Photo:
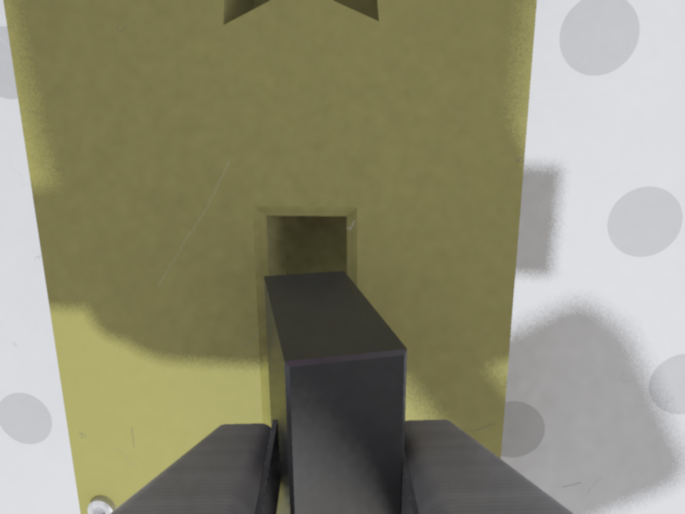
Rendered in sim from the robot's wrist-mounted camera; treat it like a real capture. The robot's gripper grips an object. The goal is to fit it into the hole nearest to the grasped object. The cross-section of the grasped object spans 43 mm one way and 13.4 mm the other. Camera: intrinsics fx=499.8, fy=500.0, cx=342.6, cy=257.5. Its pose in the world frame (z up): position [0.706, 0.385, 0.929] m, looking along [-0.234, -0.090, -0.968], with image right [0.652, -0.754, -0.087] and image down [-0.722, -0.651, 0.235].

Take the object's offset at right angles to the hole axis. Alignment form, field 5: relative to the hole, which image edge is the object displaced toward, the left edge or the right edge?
Right edge
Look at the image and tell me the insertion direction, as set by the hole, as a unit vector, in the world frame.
[0.00, 0.00, -1.00]
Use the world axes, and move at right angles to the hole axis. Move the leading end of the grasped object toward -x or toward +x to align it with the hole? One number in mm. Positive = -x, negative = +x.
-5.1
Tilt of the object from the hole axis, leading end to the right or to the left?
Left
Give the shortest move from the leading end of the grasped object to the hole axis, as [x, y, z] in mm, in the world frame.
[5.1, 5.6, 0.0]
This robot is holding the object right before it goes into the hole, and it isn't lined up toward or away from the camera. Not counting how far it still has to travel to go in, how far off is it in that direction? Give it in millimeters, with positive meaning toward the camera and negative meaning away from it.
-6.8 mm
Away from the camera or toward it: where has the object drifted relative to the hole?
Away from it
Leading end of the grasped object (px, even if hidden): (307, 389)
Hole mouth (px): (307, 335)
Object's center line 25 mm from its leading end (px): (335, 483)
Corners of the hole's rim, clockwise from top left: (263, 217), (345, 218), (346, 442), (273, 438)
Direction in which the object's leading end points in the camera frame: [-0.22, -0.25, 0.94]
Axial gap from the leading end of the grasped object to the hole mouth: 6.5 mm
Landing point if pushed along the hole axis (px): (312, 372)
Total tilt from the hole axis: 18°
